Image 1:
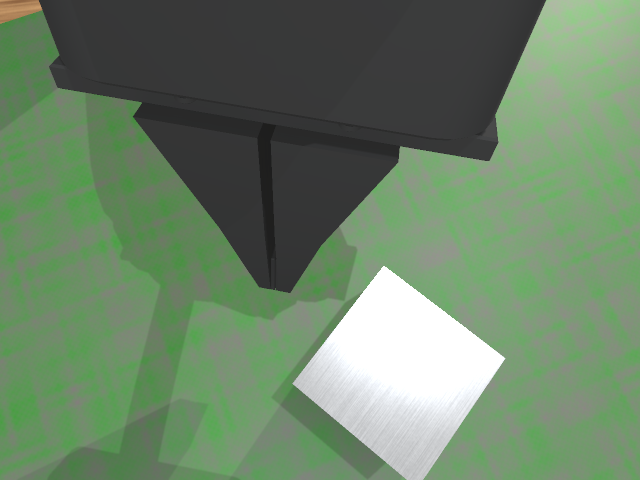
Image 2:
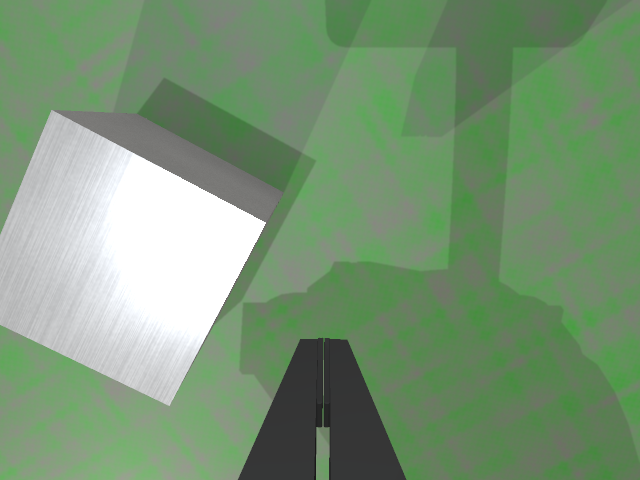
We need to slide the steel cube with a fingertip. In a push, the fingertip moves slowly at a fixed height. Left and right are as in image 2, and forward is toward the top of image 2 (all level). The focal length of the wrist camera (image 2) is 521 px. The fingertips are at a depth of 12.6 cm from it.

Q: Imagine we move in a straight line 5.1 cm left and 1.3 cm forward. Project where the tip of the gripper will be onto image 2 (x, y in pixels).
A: (108, 299)

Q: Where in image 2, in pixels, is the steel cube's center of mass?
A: (151, 242)

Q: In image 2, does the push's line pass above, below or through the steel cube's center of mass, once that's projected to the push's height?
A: Below it

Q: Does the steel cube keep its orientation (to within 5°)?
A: No

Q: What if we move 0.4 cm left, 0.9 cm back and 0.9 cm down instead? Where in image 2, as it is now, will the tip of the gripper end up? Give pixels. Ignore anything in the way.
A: (306, 368)
